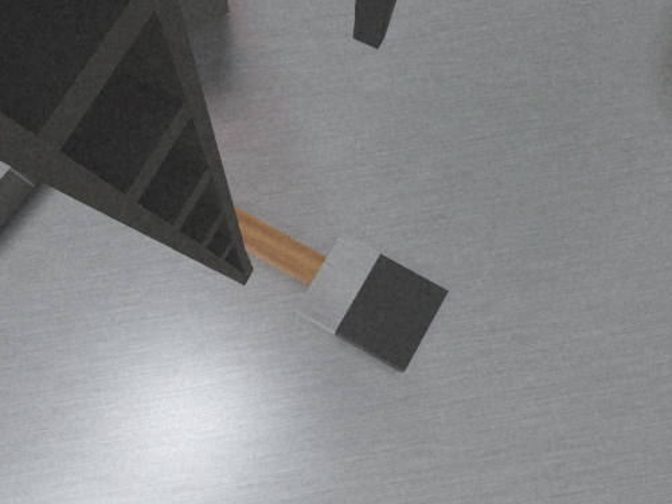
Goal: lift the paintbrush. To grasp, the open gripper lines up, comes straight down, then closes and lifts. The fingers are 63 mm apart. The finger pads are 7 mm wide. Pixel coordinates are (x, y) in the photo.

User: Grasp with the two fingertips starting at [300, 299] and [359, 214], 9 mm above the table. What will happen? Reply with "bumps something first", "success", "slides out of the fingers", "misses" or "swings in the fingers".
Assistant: bumps something first
